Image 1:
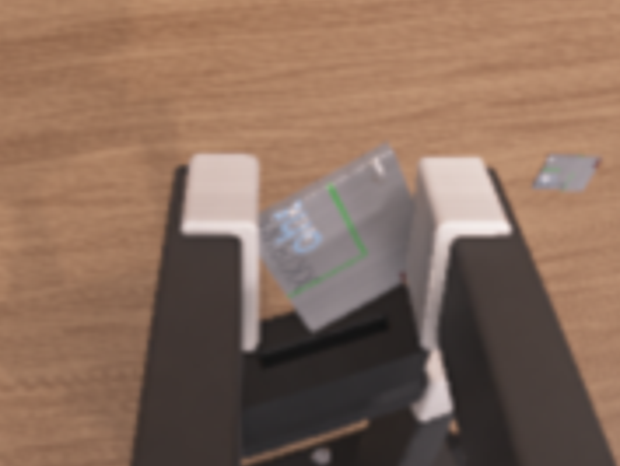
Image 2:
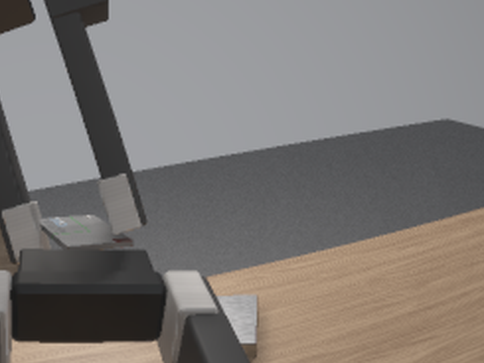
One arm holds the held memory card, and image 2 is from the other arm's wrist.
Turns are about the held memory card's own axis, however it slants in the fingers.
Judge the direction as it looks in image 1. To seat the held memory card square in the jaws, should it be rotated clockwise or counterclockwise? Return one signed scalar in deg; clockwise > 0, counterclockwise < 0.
22
